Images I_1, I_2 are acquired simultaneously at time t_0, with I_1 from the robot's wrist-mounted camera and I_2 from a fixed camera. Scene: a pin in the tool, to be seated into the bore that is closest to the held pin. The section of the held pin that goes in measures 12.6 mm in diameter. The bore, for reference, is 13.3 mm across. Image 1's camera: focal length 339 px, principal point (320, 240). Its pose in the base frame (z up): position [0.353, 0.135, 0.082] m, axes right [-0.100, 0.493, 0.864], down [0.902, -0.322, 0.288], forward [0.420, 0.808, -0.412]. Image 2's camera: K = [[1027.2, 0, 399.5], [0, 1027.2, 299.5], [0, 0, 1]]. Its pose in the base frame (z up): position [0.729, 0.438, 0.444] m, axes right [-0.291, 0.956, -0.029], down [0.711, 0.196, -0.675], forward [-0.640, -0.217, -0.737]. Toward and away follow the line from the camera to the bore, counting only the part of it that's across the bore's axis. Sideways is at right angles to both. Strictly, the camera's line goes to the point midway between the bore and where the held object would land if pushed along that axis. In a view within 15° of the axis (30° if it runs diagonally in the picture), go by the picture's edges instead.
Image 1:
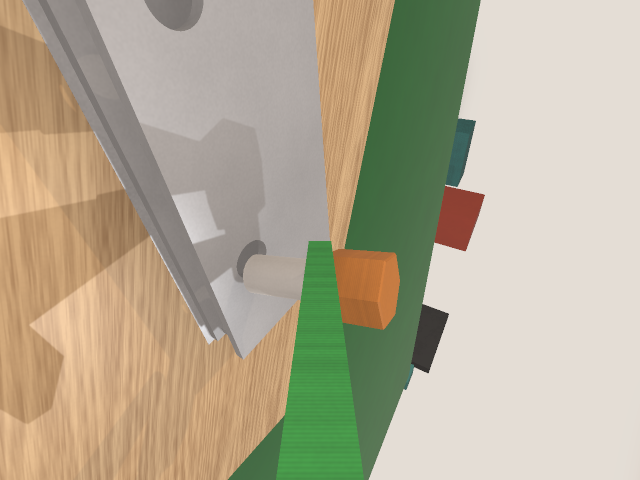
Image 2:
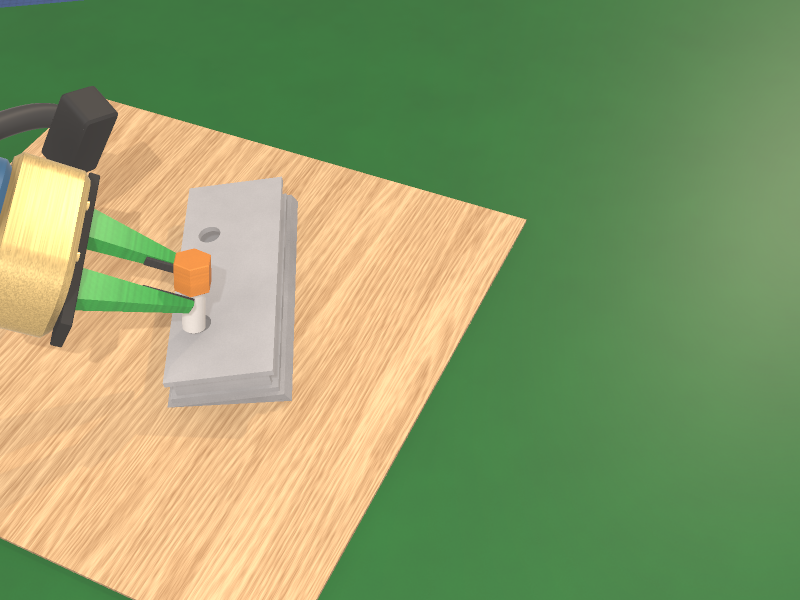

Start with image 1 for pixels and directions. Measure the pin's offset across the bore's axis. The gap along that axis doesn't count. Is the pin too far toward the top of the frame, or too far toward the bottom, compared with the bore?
Too far toward the bottom

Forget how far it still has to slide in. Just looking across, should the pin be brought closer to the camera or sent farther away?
closer

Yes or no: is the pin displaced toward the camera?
No

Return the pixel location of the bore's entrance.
(252, 259)

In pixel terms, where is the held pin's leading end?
(254, 273)

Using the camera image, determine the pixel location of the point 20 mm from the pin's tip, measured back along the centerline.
(307, 279)

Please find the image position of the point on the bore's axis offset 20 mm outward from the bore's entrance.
(300, 284)

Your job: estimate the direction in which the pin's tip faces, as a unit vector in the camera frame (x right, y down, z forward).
[-0.89, -0.05, 0.45]

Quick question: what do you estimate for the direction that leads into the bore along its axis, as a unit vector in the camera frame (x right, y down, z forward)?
[-0.81, -0.34, 0.47]

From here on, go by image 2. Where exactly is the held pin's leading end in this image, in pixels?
(194, 327)

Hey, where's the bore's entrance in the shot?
(199, 323)

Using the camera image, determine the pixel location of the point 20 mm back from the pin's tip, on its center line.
(193, 297)

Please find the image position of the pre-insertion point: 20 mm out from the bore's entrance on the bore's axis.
(189, 299)

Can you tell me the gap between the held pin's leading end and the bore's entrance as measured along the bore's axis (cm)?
0.18

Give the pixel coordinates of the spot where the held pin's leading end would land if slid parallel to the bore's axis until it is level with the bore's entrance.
(194, 329)

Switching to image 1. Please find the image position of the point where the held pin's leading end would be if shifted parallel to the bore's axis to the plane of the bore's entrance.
(250, 271)

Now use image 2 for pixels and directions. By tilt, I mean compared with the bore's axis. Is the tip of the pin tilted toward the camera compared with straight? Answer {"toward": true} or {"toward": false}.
{"toward": true}

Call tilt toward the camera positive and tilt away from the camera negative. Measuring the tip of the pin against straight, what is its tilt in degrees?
+5.8°
